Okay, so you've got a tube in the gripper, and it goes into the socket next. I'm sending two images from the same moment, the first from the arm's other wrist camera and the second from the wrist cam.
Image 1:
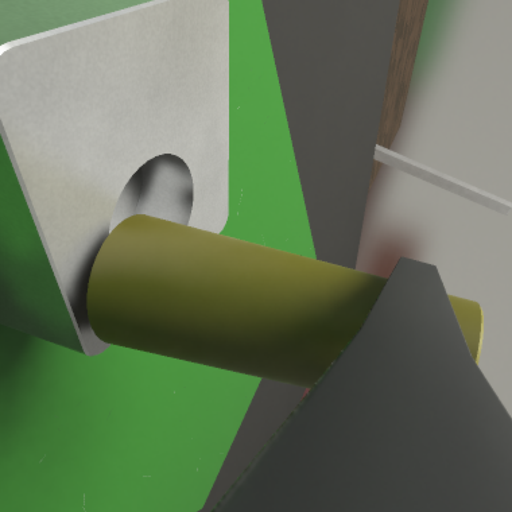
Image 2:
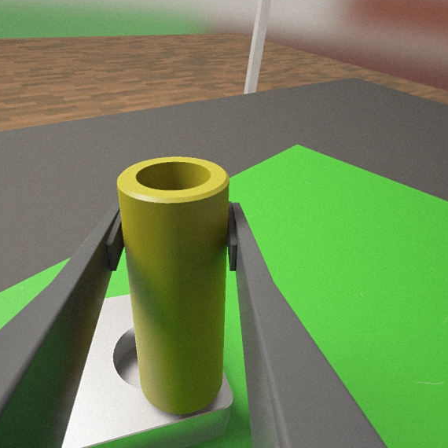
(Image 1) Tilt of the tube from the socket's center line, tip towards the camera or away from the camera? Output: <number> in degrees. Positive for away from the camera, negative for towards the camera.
-1.6

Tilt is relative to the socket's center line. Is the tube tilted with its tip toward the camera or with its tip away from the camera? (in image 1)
It's tilted 1.6° with its tip toward the camera.
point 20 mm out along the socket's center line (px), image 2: (154, 323)
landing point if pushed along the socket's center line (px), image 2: (181, 379)

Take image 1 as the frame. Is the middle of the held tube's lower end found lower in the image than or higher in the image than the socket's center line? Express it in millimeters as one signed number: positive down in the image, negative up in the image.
17.7

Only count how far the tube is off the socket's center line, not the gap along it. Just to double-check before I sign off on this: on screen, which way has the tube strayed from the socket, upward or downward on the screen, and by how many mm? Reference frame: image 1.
Downward, 17.7 mm

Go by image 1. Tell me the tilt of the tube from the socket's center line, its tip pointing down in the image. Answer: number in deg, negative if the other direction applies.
7.5

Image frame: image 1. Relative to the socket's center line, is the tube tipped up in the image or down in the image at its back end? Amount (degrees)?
7.5° up

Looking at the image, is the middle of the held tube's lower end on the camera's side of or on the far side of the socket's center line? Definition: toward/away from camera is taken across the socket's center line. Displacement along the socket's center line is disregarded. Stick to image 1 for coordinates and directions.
camera's side

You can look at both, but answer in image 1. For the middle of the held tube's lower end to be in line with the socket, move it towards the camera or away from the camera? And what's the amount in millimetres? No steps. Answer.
3.5 mm away
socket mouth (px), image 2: (153, 353)
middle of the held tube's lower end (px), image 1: (131, 279)
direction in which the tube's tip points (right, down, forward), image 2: [0.00, 0.88, 0.47]
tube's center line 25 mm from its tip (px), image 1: (228, 303)
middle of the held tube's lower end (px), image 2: (181, 375)
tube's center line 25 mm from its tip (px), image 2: (180, 332)
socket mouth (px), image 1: (156, 218)
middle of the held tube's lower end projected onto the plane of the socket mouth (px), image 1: (122, 276)
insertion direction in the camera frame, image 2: [-0.10, 0.83, 0.55]
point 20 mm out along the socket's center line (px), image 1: (226, 246)
